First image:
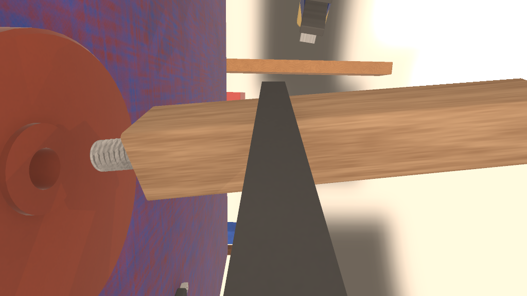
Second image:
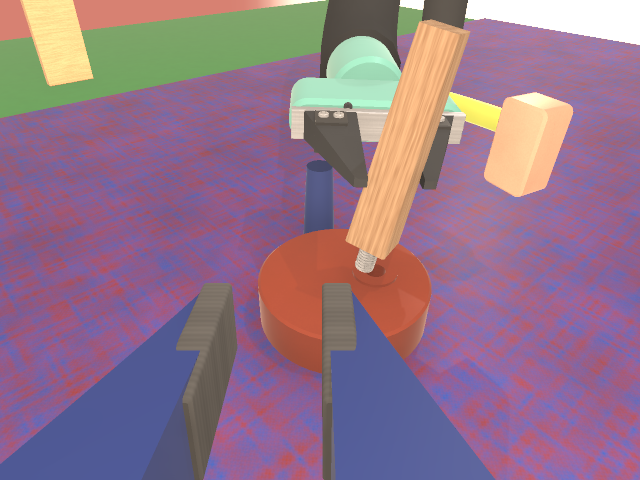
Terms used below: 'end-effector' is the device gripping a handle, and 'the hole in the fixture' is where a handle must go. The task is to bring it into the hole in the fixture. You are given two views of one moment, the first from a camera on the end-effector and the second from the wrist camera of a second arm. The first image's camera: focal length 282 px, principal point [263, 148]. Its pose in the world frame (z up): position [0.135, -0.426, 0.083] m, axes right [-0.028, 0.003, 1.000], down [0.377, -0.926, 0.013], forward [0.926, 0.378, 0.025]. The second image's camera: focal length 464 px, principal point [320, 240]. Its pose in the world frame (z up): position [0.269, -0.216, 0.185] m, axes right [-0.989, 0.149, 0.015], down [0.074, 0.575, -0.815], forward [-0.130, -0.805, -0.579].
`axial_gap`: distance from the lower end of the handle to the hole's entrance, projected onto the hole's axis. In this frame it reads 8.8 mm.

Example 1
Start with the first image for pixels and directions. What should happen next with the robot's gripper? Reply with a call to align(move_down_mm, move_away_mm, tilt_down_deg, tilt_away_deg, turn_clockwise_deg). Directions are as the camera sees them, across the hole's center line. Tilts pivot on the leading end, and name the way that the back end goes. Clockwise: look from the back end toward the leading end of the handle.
align(3.8, -10.2, 5, 10, 0)
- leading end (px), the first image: [101, 155]
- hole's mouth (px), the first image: [45, 168]
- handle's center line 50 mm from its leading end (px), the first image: [263, 141]
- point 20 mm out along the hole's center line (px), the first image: [122, 169]
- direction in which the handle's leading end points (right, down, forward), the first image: [-0.99, 0.08, 0.14]
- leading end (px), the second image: [363, 266]
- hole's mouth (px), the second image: [375, 270]
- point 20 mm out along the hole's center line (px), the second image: [378, 240]
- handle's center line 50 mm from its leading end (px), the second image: [392, 182]
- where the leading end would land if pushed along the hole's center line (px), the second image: [362, 279]
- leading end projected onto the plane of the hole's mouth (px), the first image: [71, 155]

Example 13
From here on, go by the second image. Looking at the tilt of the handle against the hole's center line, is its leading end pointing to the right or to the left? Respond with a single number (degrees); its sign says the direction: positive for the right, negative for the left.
-11

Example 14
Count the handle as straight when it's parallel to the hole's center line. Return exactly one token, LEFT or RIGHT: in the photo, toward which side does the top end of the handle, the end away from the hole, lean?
RIGHT

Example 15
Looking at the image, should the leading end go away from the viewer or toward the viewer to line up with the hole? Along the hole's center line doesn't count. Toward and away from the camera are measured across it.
away
